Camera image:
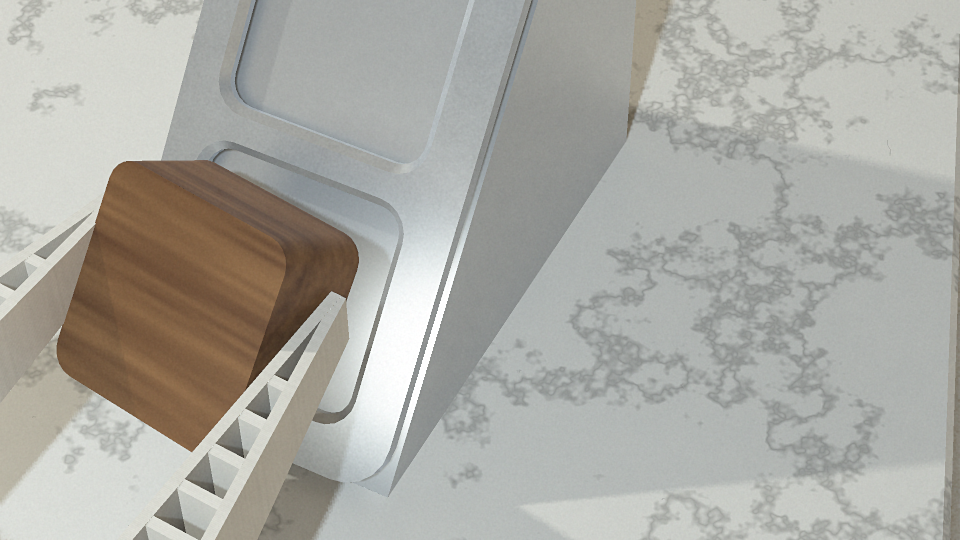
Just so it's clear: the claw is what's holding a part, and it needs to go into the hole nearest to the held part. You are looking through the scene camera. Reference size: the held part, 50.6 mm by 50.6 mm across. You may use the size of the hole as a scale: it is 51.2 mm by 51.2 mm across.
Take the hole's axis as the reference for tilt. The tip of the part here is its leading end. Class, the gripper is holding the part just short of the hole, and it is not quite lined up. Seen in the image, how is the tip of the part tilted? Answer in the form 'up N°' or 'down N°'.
down 6°
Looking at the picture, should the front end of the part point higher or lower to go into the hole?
higher
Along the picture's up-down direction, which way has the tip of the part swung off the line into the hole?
Downward
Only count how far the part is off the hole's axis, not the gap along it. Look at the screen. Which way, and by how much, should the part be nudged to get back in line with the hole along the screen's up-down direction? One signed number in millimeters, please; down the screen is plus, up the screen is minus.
-2 mm
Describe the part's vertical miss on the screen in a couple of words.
Too far down
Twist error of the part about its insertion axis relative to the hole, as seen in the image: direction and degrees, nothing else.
clockwise 4°
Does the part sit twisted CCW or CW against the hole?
It sits twisted 4° CW.
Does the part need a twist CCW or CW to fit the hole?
It needs a 4° twist CCW.
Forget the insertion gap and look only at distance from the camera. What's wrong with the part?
Too close to the camera.
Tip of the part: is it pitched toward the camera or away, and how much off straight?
Toward, 9°
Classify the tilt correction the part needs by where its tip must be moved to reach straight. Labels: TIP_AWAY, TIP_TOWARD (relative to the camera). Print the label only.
TIP_AWAY
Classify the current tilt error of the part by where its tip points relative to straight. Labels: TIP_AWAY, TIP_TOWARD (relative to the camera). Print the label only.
TIP_TOWARD
